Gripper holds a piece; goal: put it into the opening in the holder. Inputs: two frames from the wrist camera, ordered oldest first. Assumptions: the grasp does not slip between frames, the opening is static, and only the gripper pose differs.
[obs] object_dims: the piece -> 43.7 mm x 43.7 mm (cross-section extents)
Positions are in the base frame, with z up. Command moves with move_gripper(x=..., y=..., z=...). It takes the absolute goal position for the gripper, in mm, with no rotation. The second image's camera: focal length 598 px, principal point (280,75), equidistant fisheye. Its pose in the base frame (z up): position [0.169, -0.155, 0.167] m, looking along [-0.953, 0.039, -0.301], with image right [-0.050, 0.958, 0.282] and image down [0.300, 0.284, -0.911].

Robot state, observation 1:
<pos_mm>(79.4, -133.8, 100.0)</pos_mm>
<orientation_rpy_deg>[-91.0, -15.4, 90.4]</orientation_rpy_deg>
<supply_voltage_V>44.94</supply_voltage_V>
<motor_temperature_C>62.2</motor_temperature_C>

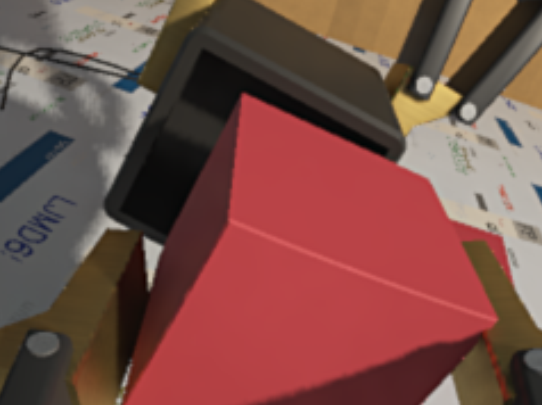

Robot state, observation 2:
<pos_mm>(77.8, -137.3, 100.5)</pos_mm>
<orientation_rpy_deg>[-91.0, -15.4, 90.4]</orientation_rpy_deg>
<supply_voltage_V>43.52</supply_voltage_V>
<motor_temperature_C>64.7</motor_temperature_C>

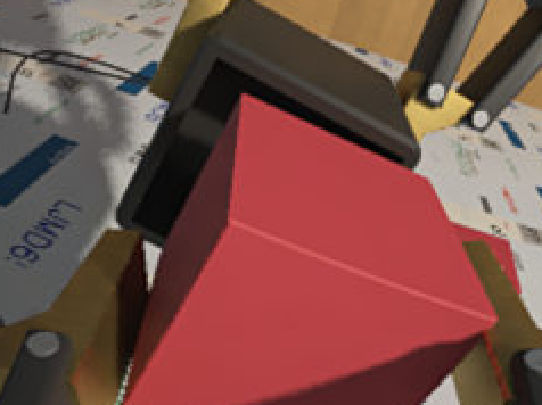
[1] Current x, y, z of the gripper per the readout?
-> (77.8, -137.3, 100.5)

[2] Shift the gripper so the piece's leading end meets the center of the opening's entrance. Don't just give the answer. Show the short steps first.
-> Now at (77.8, -137.3, 100.5)
Move by (-4.4, -7.3, 2.0)
x: 77.8 - 4.4 = 73.4
y: -137.3 - 7.3 = -144.6
z: 100.5 + 2.0 = 102.5
Answer: move_gripper(x=73.4, y=-144.6, z=102.5)

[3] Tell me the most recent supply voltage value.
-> 43.52 V
